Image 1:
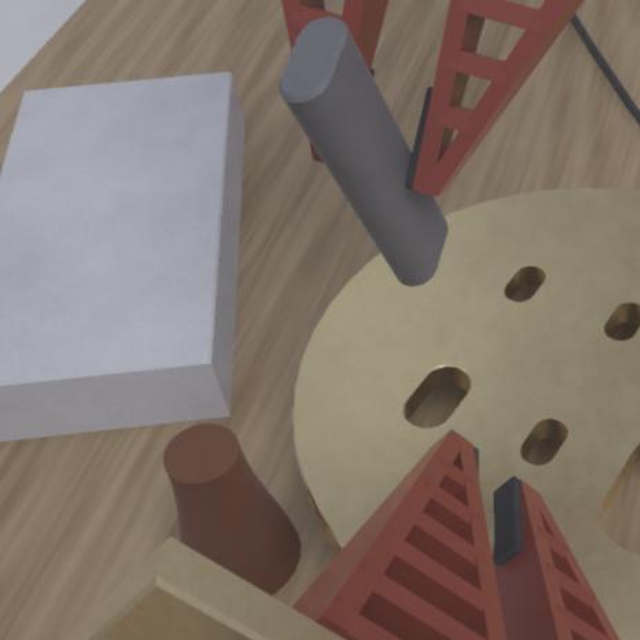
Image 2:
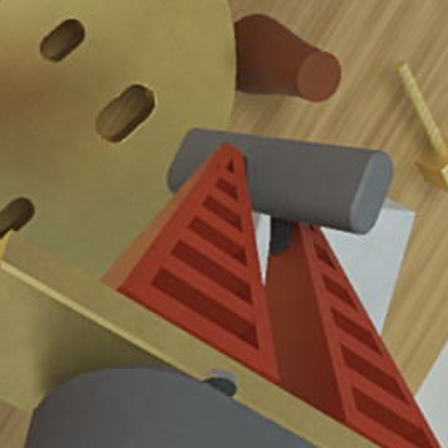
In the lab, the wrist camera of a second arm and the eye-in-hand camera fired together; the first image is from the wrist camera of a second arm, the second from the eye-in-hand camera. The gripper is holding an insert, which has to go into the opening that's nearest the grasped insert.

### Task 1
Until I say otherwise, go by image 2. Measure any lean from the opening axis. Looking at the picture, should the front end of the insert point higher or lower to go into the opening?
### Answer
higher
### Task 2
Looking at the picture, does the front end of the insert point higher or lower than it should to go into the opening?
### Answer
lower
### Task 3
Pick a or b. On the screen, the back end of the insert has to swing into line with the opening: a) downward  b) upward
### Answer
a
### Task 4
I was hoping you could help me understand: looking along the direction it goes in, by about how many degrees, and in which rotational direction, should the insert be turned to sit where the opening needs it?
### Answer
14° clockwise
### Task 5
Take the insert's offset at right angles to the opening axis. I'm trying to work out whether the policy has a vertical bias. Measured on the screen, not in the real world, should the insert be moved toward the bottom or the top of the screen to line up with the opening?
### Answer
Top
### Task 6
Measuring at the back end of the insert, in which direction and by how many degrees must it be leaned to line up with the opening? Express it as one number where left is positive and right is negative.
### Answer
+17°
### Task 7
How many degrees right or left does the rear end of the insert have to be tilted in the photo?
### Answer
17° left.
